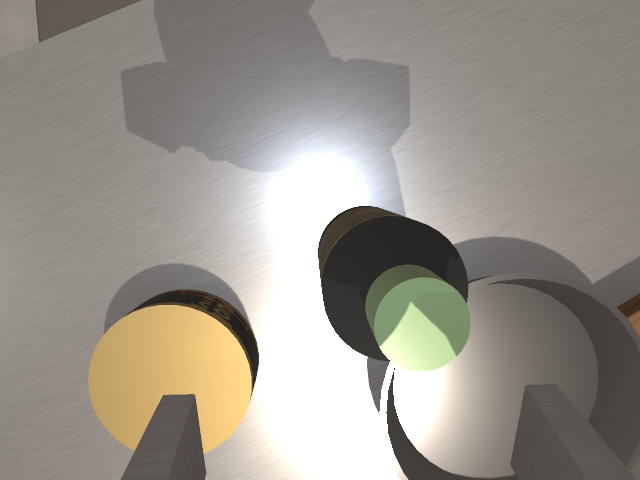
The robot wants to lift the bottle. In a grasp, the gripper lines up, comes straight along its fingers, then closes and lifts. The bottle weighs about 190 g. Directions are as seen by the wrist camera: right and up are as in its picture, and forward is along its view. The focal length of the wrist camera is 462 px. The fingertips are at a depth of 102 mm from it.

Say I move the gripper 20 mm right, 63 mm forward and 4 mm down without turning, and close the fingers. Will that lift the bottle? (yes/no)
no

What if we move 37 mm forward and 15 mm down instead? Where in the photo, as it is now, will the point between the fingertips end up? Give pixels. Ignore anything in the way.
[349, 431]

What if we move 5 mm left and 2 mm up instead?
[338, 423]

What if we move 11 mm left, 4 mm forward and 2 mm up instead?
[309, 416]

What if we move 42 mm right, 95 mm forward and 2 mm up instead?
[439, 335]

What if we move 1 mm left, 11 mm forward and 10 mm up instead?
[352, 370]

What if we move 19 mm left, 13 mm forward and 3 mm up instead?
[281, 396]
